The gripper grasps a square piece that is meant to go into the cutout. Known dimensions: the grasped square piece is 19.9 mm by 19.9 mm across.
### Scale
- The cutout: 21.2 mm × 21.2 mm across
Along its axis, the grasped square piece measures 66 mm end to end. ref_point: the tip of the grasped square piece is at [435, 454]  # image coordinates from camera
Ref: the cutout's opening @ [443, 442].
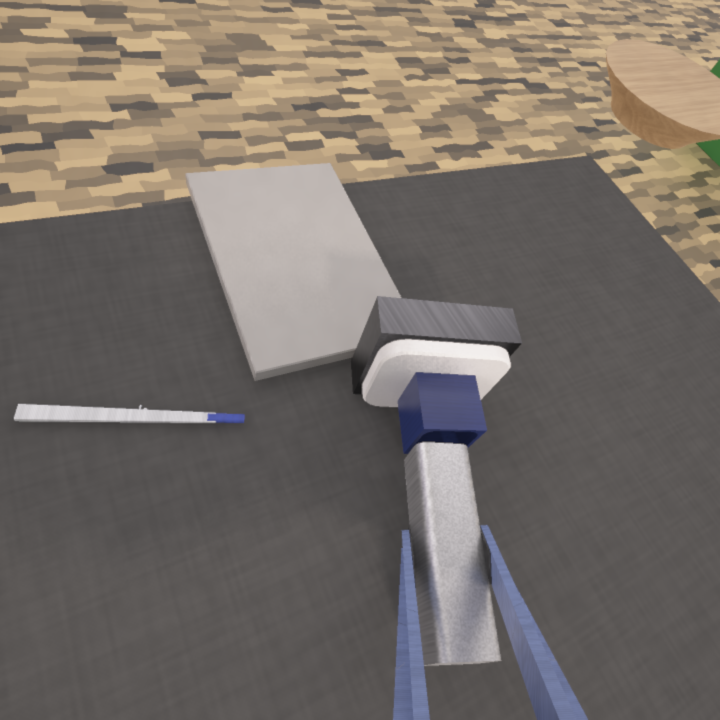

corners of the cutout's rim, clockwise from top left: [426, 430], [482, 431], [459, 453], [408, 452]
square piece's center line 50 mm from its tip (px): [453, 604]
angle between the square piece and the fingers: 46°
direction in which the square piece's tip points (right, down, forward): [-0.04, -0.84, 0.54]
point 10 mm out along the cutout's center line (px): [448, 468]
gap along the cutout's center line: 4 mm
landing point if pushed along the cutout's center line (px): [433, 443]
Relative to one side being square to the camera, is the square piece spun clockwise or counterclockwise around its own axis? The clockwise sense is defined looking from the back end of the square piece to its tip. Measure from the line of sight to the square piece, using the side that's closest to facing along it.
clockwise
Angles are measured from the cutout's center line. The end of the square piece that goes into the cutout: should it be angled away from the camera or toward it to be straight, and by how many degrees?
Toward the camera, 3°
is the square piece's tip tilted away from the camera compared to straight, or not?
yes
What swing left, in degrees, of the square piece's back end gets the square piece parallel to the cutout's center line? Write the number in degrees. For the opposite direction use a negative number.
-2
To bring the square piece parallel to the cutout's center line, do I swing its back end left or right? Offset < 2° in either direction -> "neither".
neither
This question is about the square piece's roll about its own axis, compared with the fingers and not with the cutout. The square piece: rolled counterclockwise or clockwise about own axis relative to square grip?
clockwise
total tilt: 3°
